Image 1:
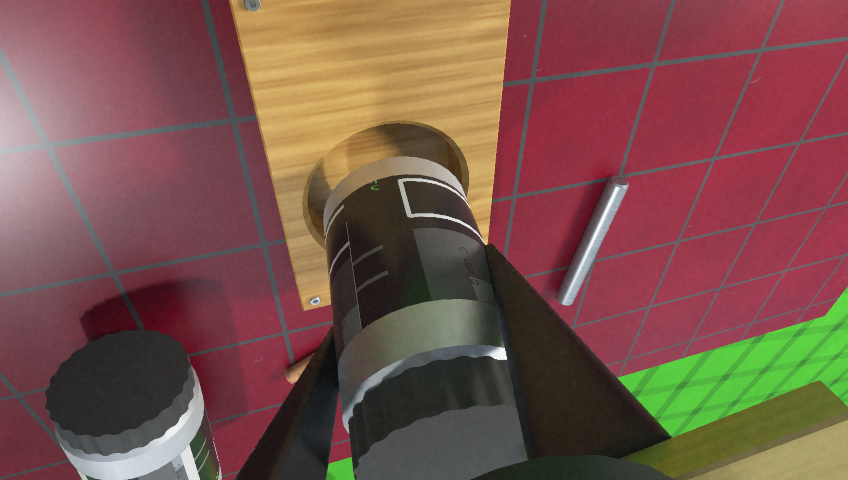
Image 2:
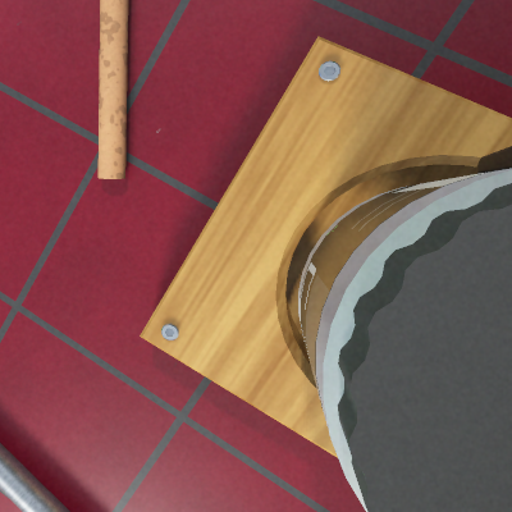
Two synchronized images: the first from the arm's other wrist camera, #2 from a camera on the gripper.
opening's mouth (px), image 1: (389, 198)
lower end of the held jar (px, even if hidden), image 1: (395, 212)
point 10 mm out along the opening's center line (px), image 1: (397, 215)
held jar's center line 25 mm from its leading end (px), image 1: (407, 263)
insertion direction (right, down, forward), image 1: [-0.31, -0.63, 0.72]
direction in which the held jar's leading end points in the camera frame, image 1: [-0.20, -0.69, 0.70]
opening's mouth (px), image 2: (438, 303)
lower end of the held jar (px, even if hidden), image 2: (436, 308)
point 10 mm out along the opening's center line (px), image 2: (449, 316)
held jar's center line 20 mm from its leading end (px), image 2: (462, 324)
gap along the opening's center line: 6.3 mm
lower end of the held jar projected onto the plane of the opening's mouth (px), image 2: (430, 300)
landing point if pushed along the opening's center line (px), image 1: (390, 201)

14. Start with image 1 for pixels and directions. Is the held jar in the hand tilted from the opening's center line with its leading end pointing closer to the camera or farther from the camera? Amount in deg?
1° closer

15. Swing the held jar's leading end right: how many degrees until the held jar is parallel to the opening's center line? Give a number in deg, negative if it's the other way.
-7

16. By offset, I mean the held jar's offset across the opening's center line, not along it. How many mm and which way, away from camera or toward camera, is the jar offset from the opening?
1.5 mm away from the camera.
